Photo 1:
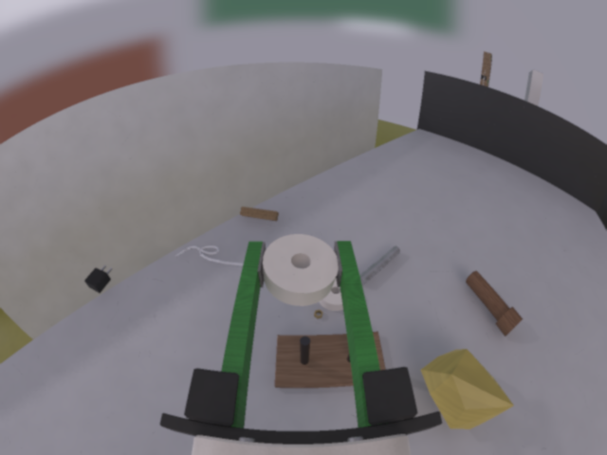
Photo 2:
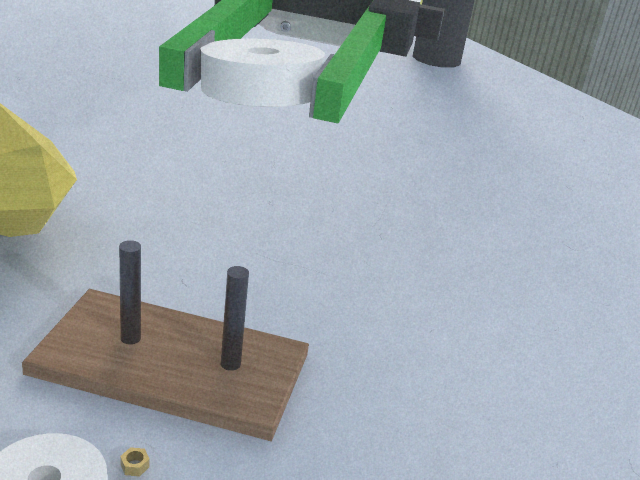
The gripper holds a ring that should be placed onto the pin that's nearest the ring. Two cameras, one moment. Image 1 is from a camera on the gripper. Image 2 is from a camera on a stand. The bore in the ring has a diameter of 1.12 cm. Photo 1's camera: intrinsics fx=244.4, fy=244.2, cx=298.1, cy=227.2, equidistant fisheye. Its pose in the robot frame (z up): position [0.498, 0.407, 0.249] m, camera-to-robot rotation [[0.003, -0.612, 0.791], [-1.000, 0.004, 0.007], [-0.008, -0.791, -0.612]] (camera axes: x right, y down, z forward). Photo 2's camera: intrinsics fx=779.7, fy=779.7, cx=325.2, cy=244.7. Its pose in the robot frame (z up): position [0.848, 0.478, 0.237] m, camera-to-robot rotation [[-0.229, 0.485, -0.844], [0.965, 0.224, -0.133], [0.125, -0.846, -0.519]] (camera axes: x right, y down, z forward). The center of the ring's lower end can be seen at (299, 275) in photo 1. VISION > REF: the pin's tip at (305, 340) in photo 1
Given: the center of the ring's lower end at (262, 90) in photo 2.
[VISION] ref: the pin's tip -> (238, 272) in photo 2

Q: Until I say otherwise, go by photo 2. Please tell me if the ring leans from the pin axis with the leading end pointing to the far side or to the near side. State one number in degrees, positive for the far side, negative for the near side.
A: -6.4
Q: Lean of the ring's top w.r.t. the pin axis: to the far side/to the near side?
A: far side
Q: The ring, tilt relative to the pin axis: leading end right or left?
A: right
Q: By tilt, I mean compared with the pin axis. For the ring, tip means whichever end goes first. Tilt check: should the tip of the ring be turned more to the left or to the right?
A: left
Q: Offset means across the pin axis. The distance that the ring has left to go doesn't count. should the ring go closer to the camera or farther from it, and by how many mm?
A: farther from the camera, 5.3 mm
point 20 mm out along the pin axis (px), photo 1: (305, 329)
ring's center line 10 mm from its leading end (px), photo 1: (300, 265)
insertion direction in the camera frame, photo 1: [0.01, 0.79, 0.61]
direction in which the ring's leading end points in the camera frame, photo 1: [-0.08, 0.73, 0.68]
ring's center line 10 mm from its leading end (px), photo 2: (262, 62)
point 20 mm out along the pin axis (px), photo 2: (241, 230)
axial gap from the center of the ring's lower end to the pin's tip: 80.9 mm
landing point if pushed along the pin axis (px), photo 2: (245, 280)
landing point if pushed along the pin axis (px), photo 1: (299, 336)
